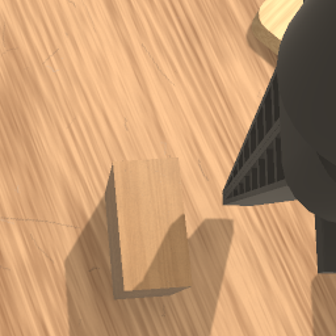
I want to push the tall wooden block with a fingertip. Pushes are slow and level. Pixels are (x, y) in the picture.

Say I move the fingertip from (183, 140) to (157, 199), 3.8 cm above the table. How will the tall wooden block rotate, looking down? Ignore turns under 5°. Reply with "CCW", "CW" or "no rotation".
no rotation
